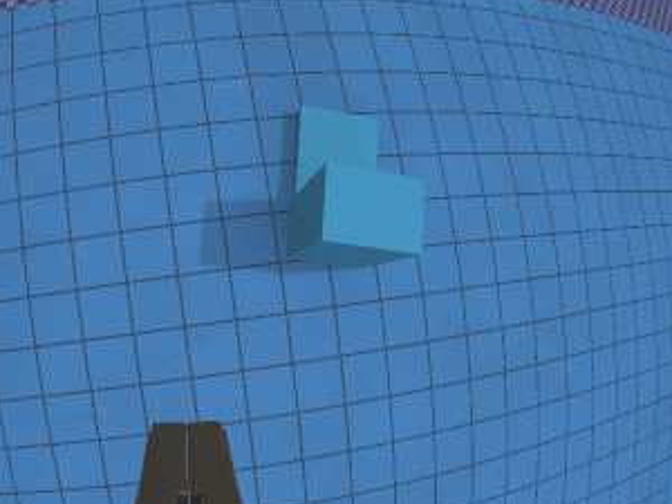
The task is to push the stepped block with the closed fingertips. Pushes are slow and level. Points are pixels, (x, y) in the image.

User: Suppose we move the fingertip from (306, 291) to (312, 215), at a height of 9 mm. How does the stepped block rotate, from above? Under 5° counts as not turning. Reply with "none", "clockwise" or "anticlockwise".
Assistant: clockwise
